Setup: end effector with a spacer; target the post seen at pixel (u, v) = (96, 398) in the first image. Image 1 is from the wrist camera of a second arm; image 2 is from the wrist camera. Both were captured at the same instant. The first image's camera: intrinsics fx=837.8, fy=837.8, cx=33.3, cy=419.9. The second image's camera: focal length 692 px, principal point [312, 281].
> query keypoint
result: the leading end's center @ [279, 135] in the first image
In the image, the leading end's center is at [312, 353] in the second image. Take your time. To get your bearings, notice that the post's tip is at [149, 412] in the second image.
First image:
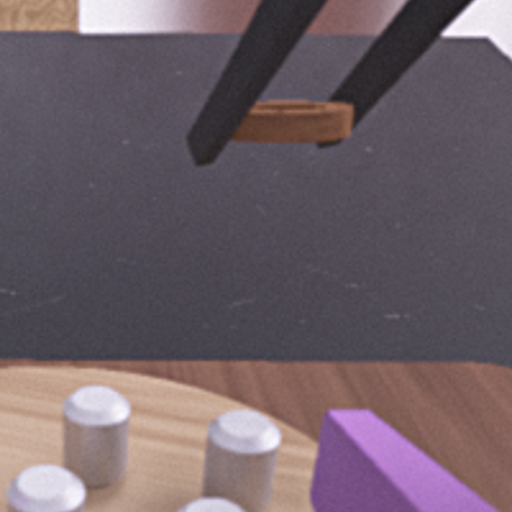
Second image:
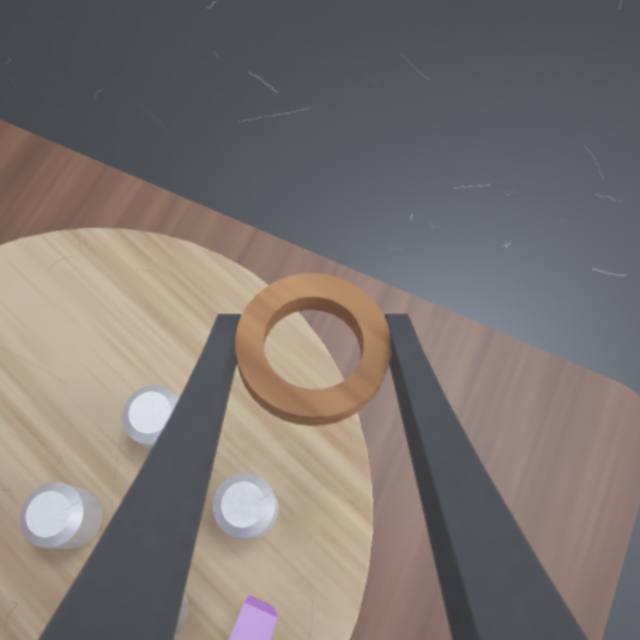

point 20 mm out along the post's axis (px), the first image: [97, 302]
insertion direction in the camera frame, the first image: [0.03, 0.84, 0.54]
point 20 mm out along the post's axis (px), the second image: [126, 391]
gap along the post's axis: 45 mm
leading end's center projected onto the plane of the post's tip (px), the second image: [312, 410]
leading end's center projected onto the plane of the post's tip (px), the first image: [251, 361]
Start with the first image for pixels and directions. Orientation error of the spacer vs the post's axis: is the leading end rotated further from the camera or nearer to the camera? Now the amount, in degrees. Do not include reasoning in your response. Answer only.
nearer, 8°
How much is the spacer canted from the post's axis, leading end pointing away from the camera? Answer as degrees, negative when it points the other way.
-8
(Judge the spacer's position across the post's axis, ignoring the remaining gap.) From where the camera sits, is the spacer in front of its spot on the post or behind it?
behind
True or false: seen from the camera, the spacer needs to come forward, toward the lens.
True
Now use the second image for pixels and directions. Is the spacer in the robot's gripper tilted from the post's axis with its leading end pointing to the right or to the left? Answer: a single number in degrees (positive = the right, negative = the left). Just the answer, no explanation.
-3
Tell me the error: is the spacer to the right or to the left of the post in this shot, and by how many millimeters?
To the right, 35 millimeters
